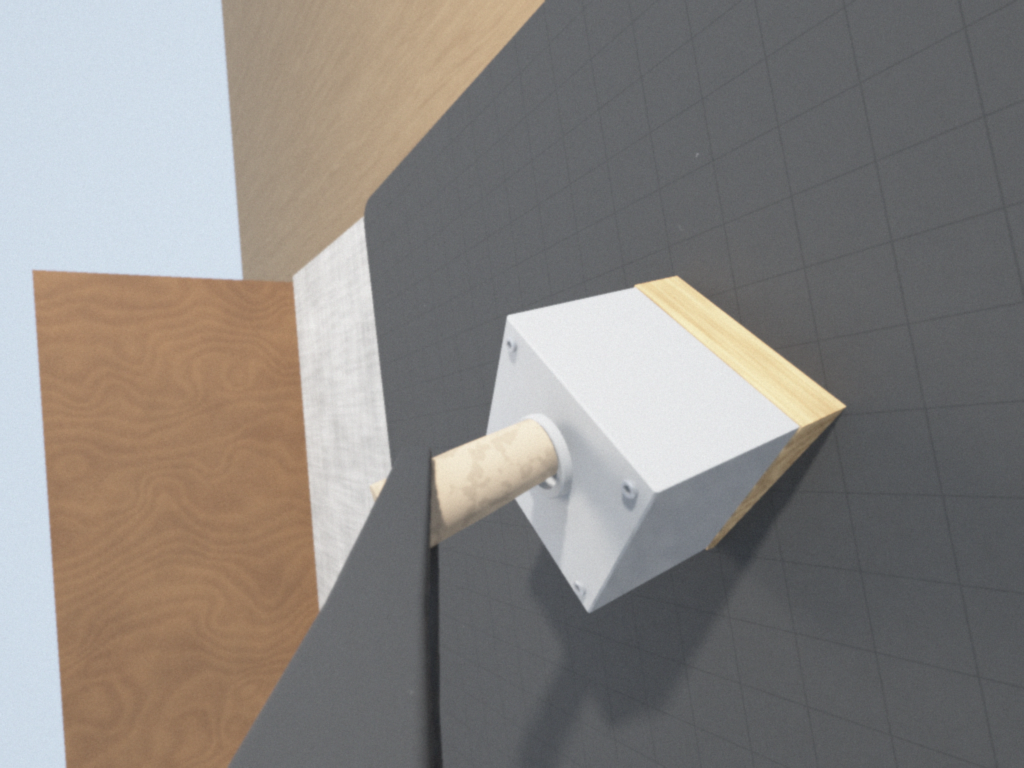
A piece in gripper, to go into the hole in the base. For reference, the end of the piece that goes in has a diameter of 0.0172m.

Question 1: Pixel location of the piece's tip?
x=540, y=447

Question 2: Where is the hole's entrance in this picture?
x=537, y=457

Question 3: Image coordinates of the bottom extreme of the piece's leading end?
x=553, y=474

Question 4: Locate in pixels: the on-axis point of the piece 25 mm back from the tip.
x=449, y=492

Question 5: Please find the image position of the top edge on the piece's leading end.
x=526, y=419

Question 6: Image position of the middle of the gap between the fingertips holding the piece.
x=421, y=488

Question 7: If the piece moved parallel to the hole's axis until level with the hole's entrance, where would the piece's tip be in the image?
x=549, y=443

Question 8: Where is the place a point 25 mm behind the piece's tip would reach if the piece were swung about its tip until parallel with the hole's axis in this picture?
x=447, y=480

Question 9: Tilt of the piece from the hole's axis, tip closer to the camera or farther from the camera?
Closer

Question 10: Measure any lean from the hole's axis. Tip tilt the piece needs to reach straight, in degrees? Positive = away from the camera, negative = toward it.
+6°

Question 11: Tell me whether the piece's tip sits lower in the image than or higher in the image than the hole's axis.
Higher

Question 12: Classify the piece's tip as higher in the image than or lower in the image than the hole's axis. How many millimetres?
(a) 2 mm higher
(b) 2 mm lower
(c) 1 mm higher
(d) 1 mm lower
a

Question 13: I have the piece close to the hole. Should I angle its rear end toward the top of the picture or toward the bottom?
Top

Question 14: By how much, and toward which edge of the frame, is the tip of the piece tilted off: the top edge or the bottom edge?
6° toward the top edge

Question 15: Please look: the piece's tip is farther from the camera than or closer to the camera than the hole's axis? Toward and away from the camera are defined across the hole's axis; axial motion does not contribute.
Closer

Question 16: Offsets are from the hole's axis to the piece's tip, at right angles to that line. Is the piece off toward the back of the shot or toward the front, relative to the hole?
Toward the front
